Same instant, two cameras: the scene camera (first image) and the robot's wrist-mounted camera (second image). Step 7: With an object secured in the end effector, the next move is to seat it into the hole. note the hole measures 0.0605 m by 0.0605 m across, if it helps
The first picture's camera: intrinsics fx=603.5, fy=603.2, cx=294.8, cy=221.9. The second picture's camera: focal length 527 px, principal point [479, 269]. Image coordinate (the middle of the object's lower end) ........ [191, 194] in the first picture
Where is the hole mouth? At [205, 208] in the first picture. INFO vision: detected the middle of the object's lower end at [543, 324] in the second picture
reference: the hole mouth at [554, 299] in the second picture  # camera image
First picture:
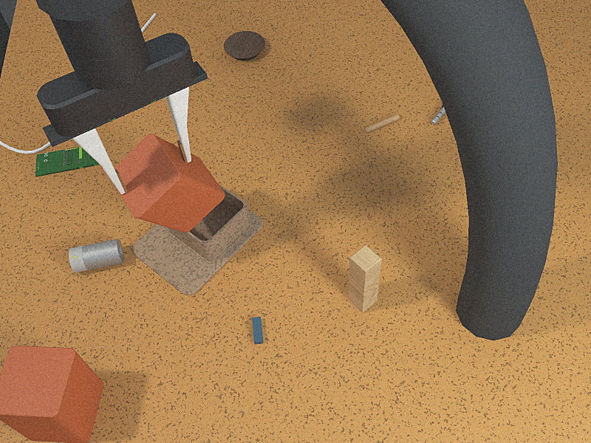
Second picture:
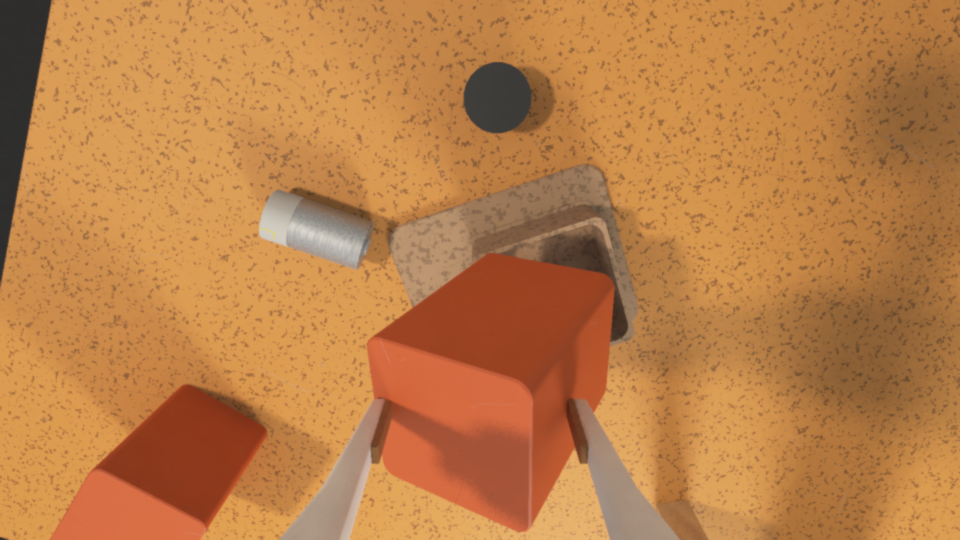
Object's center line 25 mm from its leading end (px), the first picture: [177, 188]
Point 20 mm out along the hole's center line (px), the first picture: [201, 197]
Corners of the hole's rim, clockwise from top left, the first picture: [164, 213], [205, 177], [246, 204], [205, 243]
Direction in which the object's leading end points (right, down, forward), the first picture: [0.41, 0.19, 0.90]
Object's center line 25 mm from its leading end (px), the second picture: [518, 353]
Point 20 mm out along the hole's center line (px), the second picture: [560, 315]
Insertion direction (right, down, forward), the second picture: [0.00, -0.30, 0.95]
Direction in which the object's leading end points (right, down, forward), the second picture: [0.49, -0.37, 0.79]
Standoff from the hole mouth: 30 mm
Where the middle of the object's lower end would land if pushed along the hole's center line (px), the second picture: [536, 299]
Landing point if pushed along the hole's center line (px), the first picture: [197, 212]
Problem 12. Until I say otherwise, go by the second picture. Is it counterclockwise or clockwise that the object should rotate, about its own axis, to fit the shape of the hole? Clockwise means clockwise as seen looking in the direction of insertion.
Counterclockwise
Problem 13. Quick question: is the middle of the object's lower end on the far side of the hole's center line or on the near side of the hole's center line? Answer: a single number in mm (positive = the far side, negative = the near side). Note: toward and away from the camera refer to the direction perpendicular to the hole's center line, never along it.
-3
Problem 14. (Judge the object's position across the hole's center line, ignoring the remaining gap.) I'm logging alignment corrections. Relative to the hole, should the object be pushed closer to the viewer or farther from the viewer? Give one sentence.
It should be pushed farther from the viewer.
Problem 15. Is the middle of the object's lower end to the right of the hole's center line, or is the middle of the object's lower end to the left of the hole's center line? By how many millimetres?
8 mm left
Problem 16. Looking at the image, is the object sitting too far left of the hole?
Yes
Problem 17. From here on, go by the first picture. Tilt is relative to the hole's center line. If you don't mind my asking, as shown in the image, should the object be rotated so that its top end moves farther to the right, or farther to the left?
Its top end should move 27° farther to the right.
